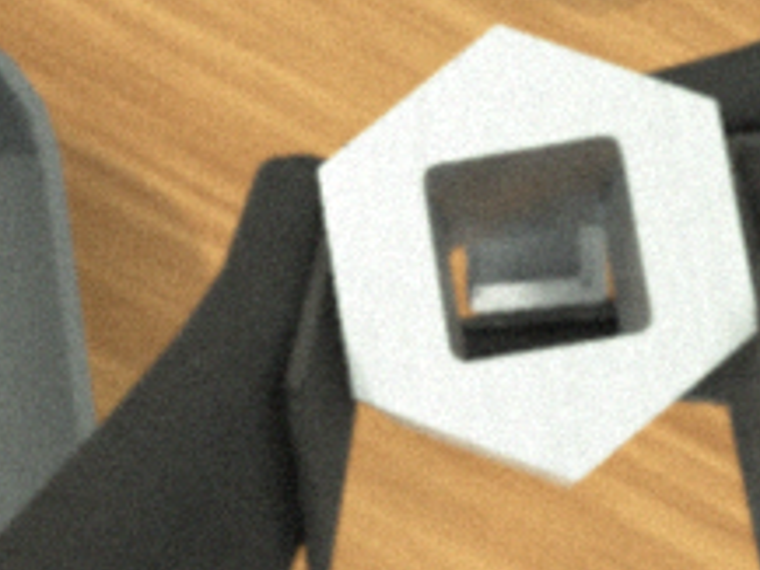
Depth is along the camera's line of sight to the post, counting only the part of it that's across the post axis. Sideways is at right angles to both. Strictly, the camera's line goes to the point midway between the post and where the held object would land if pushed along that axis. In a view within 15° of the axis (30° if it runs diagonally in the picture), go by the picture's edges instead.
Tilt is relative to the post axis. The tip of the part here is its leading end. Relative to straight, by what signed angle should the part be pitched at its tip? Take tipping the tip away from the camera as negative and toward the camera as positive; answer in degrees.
+12.5°

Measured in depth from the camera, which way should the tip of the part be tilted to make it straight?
Toward the camera

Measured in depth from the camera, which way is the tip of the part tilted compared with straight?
Away from the camera

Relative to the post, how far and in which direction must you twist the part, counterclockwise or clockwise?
Twist it 6.8° clockwise.

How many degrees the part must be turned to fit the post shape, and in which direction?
6.8° clockwise

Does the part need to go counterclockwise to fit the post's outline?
No

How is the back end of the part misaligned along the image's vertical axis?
Tilted up

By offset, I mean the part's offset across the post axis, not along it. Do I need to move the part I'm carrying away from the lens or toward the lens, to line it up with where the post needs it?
I need to move it away from the lens.

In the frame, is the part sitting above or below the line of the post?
Below
